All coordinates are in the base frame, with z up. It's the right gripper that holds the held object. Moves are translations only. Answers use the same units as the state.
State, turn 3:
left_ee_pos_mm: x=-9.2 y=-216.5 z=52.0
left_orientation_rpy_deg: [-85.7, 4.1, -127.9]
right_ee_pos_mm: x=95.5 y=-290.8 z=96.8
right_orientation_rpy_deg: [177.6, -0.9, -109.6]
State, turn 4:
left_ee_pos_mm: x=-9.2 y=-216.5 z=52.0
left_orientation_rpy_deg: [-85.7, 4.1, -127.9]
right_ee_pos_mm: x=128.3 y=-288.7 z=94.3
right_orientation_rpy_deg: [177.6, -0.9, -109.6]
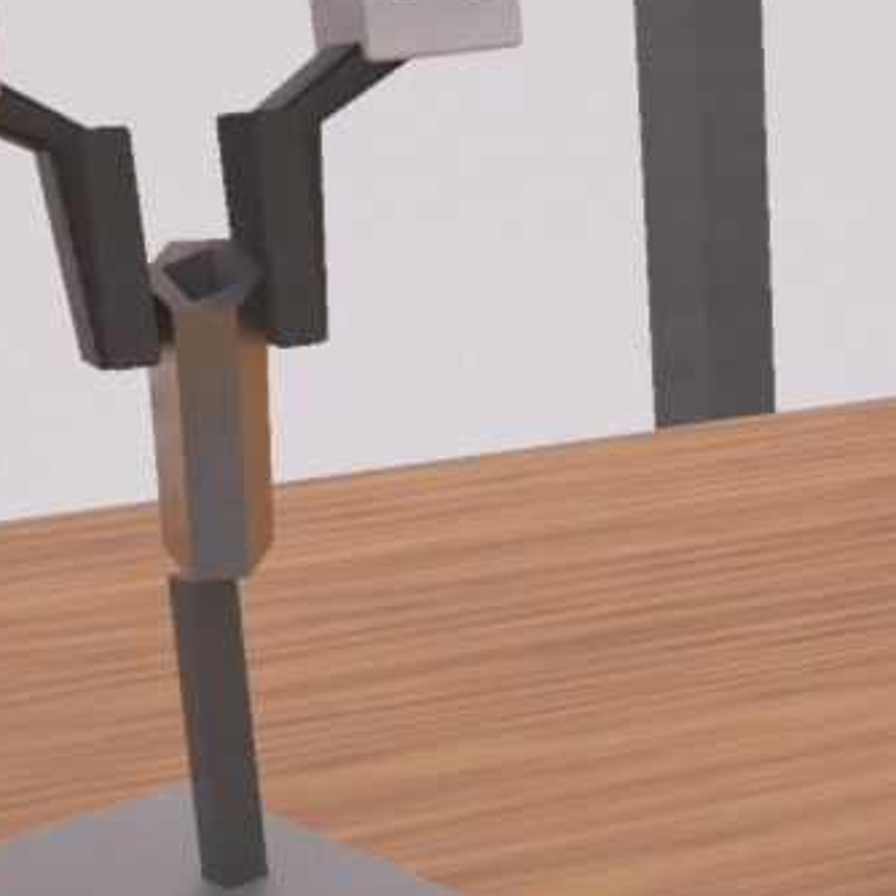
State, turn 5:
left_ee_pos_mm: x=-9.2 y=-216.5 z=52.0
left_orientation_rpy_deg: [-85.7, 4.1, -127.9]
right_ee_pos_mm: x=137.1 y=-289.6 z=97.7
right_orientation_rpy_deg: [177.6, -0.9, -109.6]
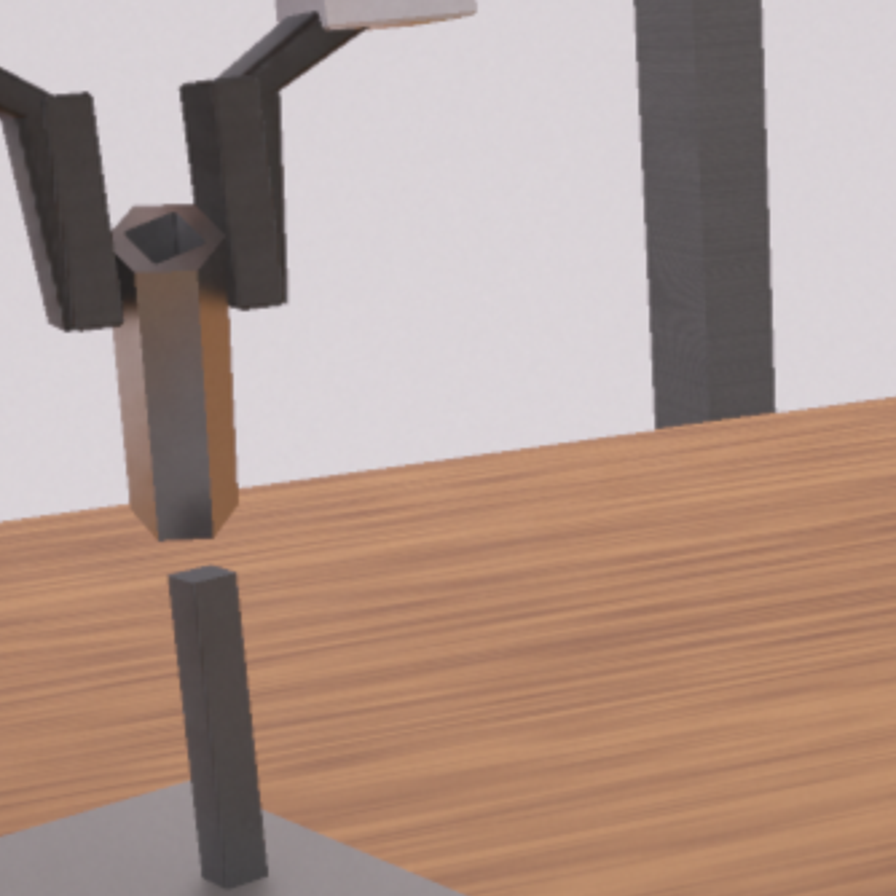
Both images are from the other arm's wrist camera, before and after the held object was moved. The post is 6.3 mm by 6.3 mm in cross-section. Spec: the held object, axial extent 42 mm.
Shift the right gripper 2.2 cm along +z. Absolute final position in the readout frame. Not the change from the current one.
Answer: x=137.1 y=-289.6 z=119.7
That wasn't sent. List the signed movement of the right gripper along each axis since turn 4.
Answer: x=8.8 y=-0.9 z=3.4
